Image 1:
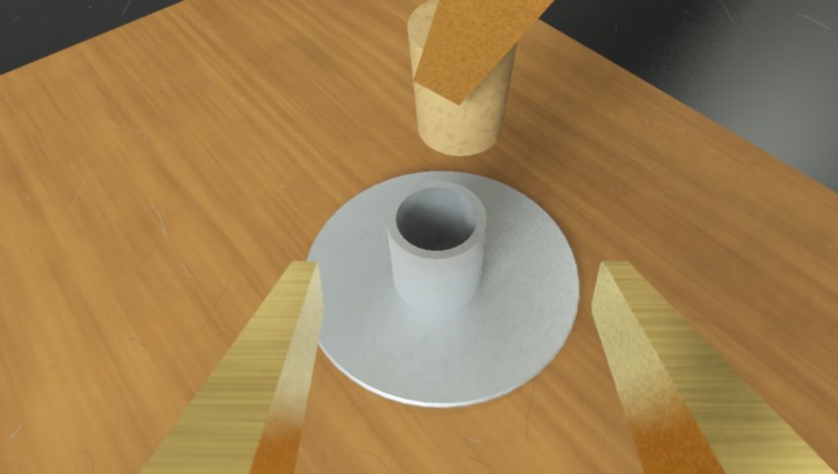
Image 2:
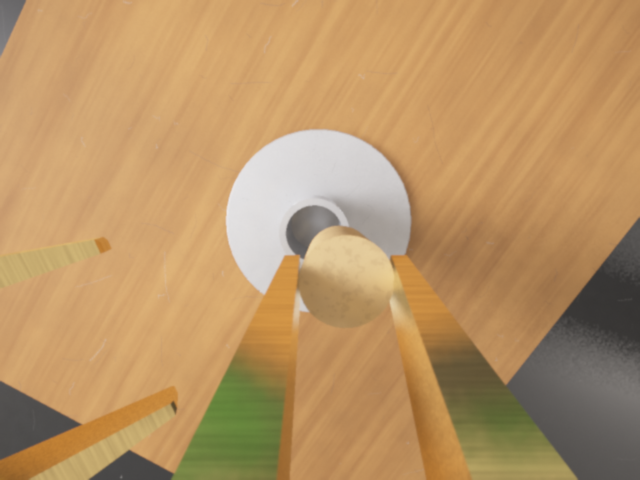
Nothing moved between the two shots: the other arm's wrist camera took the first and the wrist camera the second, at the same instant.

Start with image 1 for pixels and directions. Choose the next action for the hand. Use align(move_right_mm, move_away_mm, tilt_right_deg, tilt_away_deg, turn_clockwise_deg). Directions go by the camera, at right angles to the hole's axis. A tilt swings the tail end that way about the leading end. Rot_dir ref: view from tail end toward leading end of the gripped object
align(-7.8, -9.7, 0, 0, 0)

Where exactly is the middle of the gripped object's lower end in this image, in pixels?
(459, 125)

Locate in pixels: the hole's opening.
(436, 217)

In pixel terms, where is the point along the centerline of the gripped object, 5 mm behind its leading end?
(460, 113)

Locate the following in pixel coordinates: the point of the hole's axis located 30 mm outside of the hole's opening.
(435, 161)

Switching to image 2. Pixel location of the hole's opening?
(314, 233)

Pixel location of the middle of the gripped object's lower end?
(339, 257)

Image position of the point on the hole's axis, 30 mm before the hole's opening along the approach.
(313, 243)

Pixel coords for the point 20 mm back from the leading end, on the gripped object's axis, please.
(342, 269)

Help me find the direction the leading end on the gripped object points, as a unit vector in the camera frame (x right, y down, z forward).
[0.00, -0.17, 0.99]

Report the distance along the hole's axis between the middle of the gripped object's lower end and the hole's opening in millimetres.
37 mm

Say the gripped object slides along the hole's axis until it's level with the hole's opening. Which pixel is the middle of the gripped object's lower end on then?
(336, 242)

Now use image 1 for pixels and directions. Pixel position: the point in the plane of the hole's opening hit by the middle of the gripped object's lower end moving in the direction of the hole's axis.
(457, 197)

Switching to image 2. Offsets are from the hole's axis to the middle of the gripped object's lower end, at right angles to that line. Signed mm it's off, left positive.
-11 mm

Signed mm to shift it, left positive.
11 mm
